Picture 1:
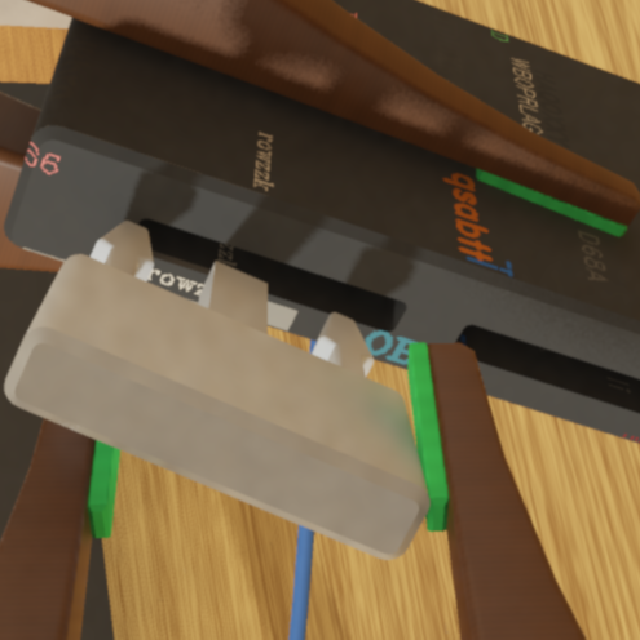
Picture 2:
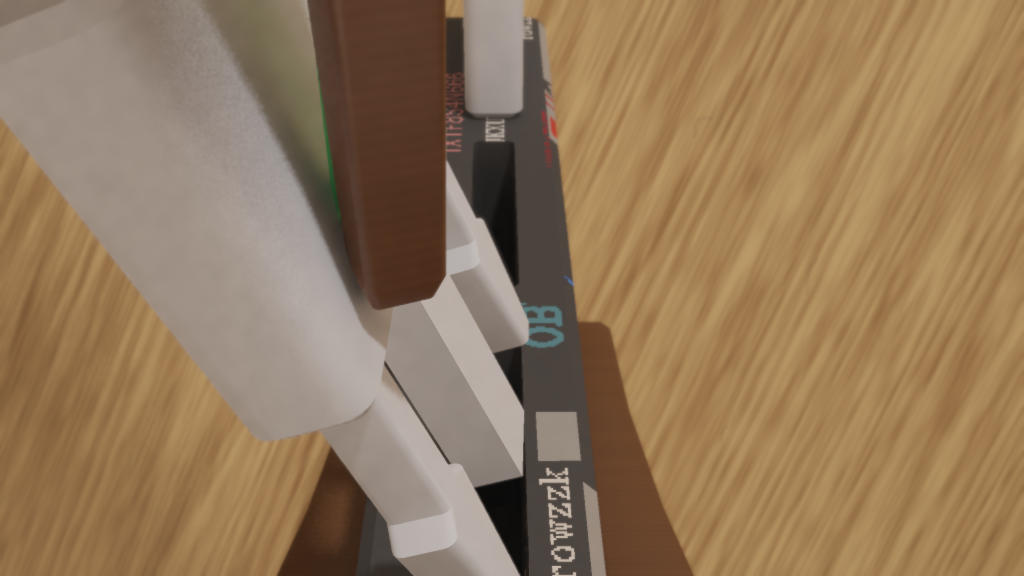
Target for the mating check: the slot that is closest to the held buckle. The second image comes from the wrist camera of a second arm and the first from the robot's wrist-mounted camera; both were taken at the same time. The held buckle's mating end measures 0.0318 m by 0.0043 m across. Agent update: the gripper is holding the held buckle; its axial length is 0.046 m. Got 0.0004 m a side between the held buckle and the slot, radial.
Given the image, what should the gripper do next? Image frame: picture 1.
Swing the held buckle's tail end 22° away from the camera, pivoting on its leading end. Twist it 4° counterclockwise, as seen from its tail end. Move the held buckle 4.0 mm right and 0.7 mm away from the camera. Then guide it straight in.
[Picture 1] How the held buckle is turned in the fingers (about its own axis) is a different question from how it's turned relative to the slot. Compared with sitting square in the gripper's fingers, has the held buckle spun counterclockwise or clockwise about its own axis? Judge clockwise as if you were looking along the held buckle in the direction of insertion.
clockwise
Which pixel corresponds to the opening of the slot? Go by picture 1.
(270, 276)
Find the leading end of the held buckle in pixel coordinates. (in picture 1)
(233, 287)
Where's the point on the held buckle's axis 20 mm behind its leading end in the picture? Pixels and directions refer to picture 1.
(228, 345)
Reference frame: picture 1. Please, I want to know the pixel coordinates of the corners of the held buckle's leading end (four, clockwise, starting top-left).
(123, 218), (357, 321), (340, 354), (108, 252)
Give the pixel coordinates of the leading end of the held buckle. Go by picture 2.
(498, 453)
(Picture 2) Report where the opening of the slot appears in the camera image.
(493, 451)
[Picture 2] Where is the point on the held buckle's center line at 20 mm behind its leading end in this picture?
(381, 255)
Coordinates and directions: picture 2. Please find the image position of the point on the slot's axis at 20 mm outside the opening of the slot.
(492, 233)
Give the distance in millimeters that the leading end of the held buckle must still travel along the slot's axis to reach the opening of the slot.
3.5 mm
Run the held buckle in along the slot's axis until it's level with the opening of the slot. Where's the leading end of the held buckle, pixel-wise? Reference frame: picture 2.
(498, 487)
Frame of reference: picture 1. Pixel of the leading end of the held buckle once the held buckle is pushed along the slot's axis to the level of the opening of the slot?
(235, 268)
